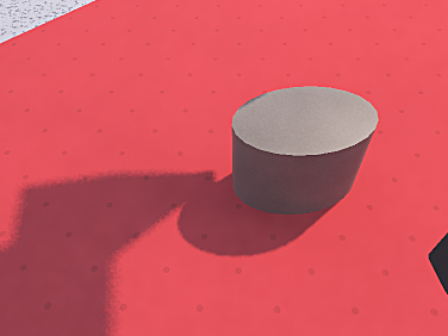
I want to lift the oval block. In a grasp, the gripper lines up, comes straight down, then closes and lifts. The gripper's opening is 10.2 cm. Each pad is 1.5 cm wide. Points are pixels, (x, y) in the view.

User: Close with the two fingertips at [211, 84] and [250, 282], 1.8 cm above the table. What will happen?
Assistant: It slips out as the fingers close.
